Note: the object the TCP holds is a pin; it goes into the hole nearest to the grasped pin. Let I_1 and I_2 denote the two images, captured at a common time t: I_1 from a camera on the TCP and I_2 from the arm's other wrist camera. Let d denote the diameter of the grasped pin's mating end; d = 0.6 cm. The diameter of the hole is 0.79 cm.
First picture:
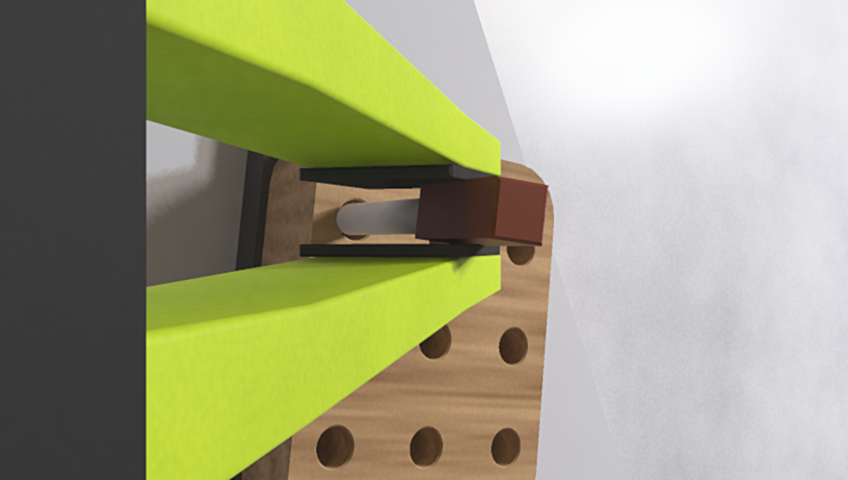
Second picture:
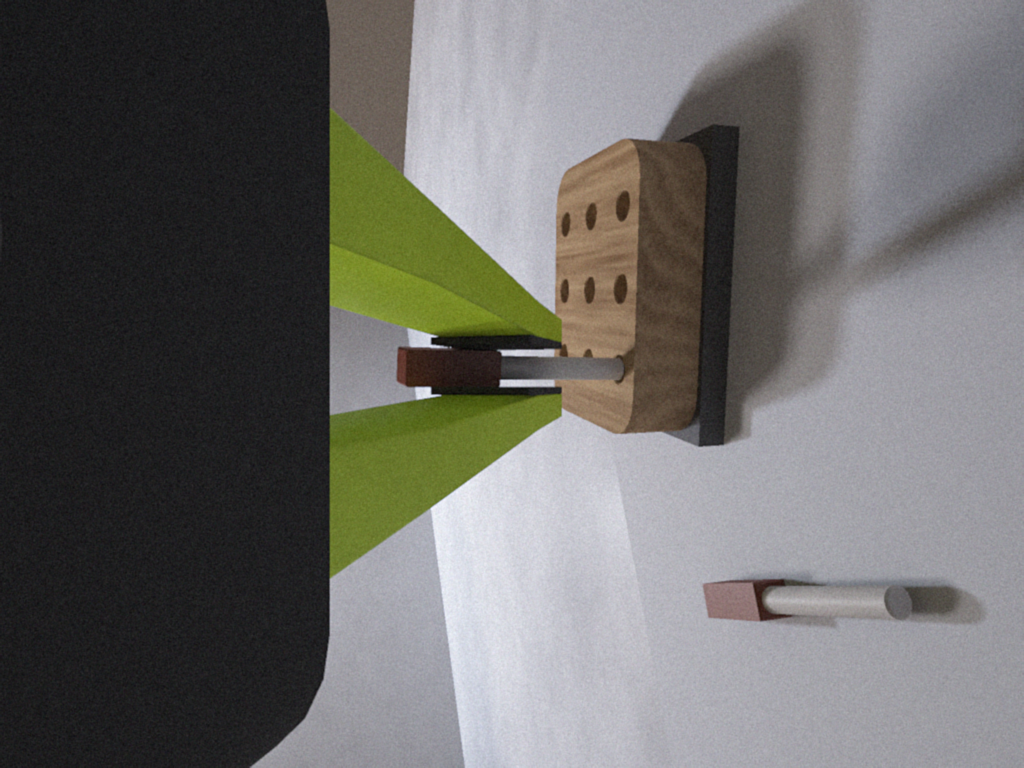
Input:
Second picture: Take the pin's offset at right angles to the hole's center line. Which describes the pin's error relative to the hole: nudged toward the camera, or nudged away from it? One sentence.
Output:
It's nudged toward the camera.
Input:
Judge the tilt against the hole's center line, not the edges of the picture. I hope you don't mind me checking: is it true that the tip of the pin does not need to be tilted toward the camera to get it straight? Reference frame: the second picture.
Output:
No
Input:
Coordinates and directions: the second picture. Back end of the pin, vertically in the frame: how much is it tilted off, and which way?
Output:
2°, up
